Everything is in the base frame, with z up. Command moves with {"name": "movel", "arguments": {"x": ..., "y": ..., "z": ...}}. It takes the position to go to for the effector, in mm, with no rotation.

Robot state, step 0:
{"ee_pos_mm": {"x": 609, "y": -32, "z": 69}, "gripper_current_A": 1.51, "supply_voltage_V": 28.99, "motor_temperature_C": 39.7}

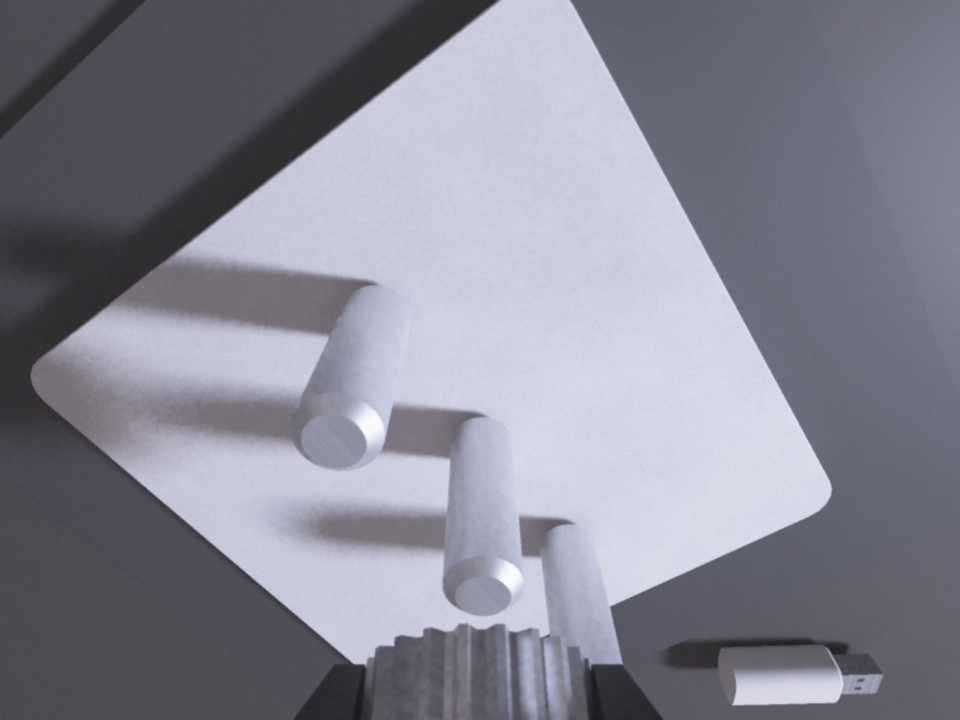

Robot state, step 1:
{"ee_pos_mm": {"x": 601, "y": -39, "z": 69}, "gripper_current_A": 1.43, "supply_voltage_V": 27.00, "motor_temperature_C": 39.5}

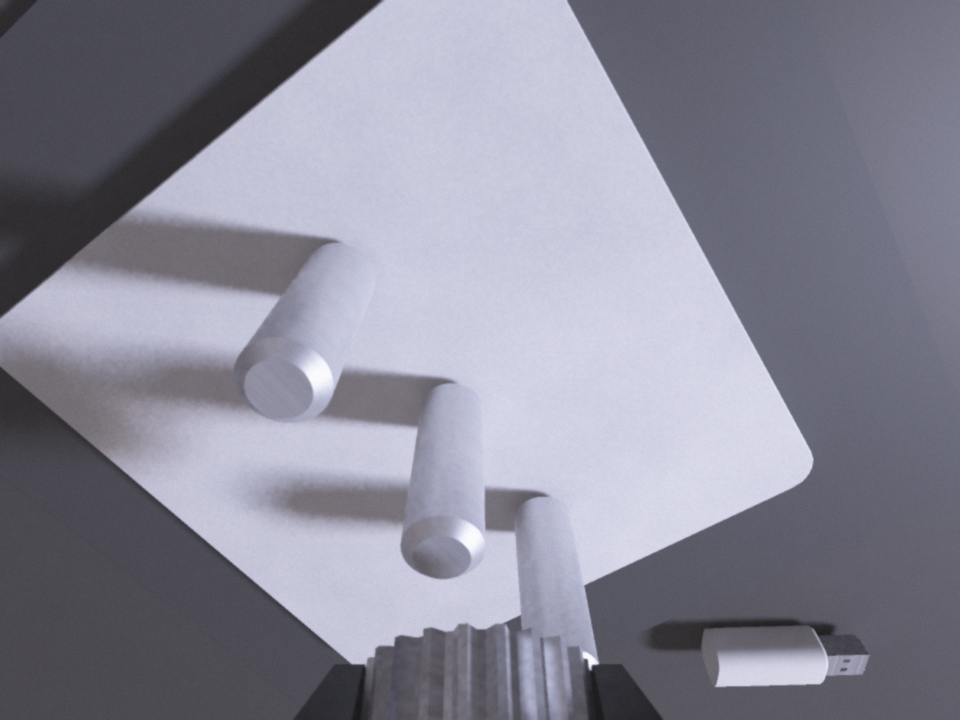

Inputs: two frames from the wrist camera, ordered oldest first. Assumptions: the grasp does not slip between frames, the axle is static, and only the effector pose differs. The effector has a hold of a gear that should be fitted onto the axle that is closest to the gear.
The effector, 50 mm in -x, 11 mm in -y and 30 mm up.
{"name": "movel", "arguments": {"x": 551, "y": -50, "z": 99}}

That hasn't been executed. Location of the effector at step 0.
{"x": 609, "y": -32, "z": 69}
